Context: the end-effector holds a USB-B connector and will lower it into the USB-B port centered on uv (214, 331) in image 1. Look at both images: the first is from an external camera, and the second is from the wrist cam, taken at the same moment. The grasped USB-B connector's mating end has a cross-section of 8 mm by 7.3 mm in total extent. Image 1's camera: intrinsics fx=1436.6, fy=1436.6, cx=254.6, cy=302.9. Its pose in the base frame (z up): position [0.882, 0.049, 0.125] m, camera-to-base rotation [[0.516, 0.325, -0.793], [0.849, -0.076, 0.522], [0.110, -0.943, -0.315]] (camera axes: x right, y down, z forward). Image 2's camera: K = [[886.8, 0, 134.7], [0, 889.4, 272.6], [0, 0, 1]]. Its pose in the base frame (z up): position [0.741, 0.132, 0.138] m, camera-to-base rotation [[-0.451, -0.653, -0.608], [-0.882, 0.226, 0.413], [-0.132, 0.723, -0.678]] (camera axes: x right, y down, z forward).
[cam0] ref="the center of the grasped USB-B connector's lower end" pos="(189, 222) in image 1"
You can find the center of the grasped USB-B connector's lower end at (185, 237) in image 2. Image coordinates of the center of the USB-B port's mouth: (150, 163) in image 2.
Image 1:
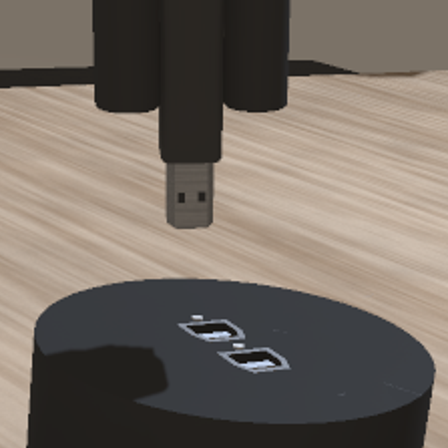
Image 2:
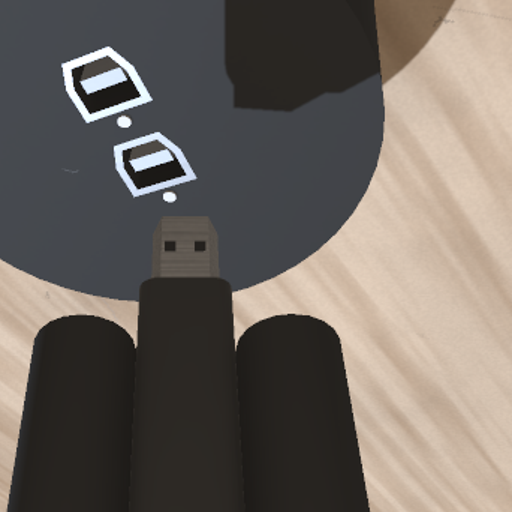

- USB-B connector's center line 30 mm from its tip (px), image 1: (190, 51)
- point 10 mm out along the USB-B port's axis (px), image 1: (220, 279)
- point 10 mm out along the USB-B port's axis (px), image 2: (142, 209)
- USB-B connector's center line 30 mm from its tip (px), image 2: (186, 434)
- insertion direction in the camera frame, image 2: [0.13, -0.72, 0.68]
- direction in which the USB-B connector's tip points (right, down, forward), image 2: [0.04, -0.69, 0.72]
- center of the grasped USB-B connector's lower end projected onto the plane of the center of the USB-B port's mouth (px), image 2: (199, 127)
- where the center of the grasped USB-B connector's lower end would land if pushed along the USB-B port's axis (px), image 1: (178, 342)

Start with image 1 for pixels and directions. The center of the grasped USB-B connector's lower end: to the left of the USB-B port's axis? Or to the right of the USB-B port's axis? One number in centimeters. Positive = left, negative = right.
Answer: 0.64

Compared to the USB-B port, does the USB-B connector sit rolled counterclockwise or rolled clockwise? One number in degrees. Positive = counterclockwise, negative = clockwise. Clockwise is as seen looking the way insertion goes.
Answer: -24.4

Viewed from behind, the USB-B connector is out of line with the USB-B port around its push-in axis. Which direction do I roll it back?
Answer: Counterclockwise

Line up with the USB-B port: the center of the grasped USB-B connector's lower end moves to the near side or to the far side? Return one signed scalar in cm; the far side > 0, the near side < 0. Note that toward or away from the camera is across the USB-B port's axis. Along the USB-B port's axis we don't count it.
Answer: 0.78

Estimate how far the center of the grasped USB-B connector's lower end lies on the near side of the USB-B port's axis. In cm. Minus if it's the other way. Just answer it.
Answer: 0.78

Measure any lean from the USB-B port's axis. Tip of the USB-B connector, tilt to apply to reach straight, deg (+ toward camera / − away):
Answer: 3.6°

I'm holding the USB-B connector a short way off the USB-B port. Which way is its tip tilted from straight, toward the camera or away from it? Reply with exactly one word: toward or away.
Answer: away
